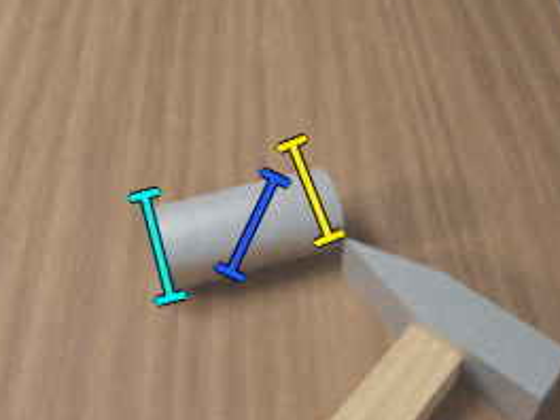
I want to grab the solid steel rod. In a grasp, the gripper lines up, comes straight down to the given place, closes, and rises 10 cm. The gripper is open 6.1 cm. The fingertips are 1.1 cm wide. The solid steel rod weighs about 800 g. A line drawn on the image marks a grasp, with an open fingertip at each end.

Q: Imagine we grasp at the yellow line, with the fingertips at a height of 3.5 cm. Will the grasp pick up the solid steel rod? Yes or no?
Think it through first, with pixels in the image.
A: Open fingertips: [291, 143] and [329, 238]
Way in: clear.
The fingers overlap it by 0.5 cm from their tips.
They meet a corner or a slope.
That's too steep for friction to hold.
Answer: No
